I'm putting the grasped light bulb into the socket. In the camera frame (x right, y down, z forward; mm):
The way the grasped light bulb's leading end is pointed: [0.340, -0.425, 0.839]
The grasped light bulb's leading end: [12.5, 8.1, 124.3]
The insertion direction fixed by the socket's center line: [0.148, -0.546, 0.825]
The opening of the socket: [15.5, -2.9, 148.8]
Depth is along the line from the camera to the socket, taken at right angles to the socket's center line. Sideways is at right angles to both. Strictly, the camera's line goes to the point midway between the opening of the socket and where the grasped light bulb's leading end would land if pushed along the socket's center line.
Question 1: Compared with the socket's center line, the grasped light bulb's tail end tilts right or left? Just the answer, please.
left
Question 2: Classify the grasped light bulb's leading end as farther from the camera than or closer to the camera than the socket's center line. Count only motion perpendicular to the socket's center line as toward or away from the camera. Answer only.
closer
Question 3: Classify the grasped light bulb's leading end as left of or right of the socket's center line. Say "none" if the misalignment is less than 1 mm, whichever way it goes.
none
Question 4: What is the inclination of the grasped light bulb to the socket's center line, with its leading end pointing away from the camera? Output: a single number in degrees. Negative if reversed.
6
